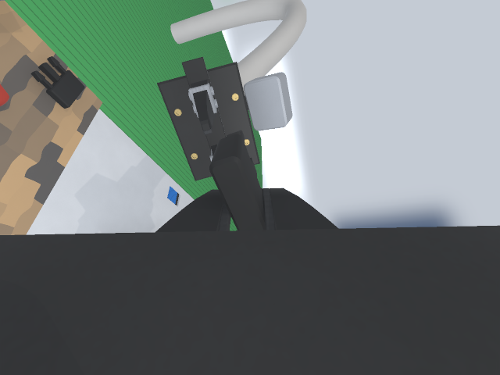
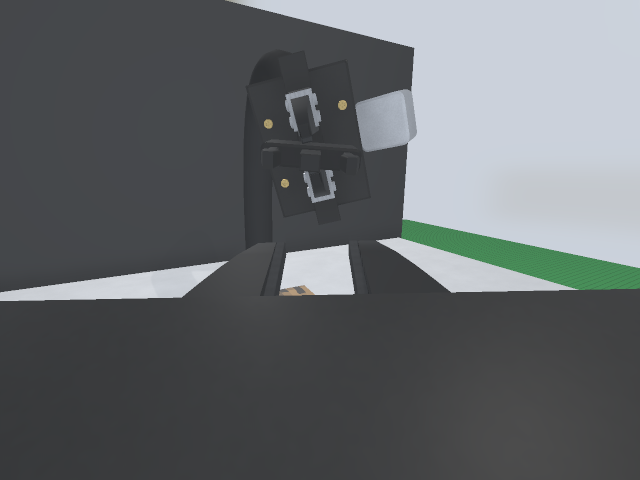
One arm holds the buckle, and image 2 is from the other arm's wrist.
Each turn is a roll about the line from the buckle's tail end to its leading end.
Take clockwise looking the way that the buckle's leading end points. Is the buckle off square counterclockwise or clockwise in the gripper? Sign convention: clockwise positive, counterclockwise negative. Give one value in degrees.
-17.3
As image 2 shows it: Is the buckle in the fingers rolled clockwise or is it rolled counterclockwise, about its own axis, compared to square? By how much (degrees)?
17.3° clockwise
